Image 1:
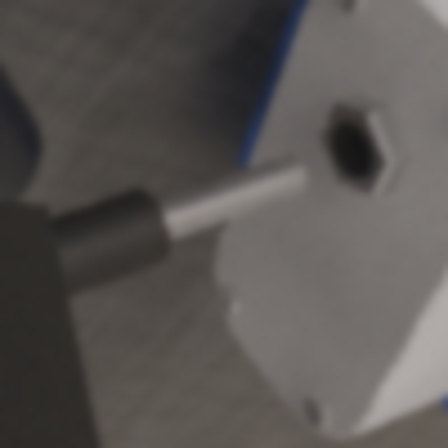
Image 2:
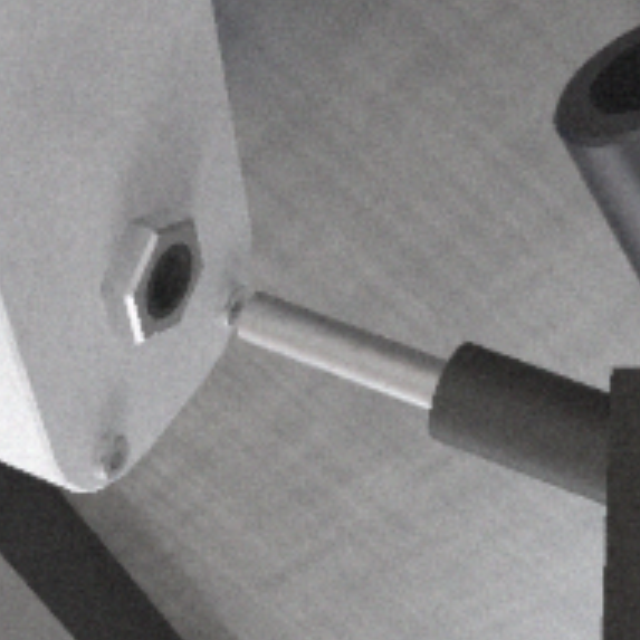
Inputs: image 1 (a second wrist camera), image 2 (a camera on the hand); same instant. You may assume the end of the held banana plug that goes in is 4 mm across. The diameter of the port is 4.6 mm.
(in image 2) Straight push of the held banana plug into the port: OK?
Yes. It's lined up and straight, so guide it straight in.
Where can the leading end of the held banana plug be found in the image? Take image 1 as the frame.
(298, 172)
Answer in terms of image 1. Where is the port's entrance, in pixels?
(352, 150)
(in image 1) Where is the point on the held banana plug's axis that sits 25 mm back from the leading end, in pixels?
(86, 248)
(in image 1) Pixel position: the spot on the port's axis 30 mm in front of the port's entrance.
(103, 241)
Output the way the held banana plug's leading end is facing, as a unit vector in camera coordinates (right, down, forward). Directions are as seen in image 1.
[0.90, -0.30, 0.31]
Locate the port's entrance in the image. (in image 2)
(169, 281)
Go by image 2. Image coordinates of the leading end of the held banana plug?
(245, 313)
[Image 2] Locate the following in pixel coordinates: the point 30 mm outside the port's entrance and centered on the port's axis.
(512, 411)
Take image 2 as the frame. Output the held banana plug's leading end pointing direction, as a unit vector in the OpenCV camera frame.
[-0.90, -0.33, 0.27]
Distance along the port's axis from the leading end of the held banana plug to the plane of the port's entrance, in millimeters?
7 mm
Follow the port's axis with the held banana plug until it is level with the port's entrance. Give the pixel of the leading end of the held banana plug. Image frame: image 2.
(167, 283)
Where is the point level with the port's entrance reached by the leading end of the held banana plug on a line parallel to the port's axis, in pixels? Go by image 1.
(354, 152)
